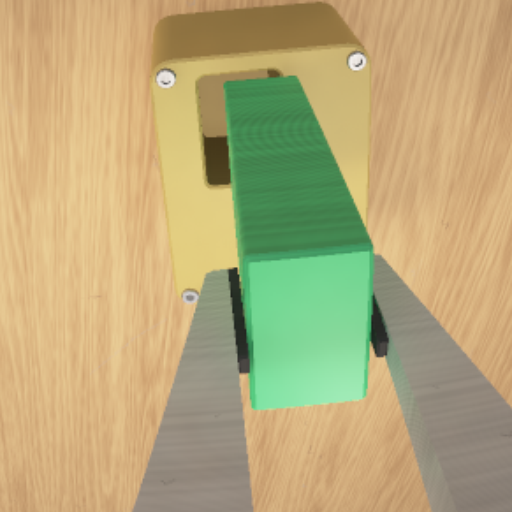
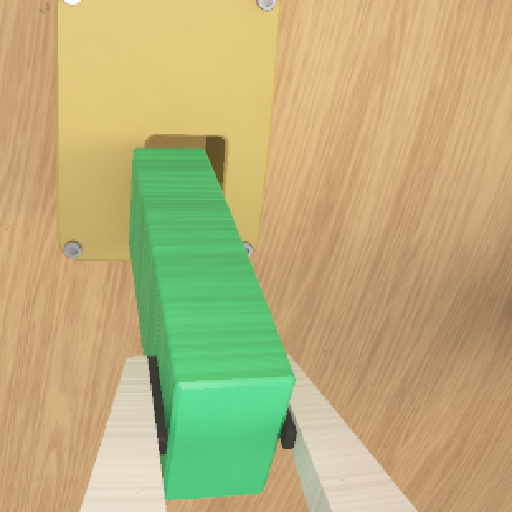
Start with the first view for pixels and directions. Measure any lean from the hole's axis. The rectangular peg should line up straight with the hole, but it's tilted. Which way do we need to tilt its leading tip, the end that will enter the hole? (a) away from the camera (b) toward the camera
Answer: b
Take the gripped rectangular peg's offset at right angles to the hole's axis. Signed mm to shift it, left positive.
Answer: 6.6 mm
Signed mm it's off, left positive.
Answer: -6.6 mm
